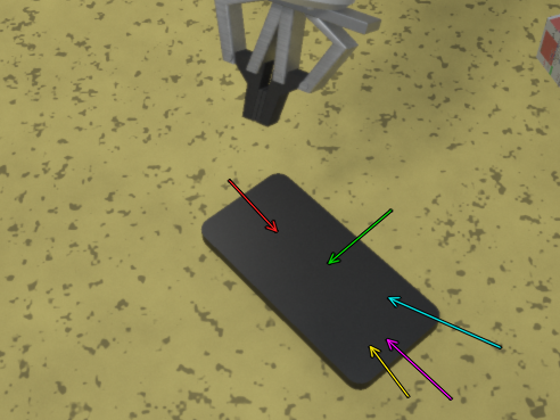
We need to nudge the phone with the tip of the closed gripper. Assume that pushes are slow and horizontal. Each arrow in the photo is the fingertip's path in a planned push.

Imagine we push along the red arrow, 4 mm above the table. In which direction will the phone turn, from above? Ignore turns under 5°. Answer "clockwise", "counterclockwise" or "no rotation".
no rotation
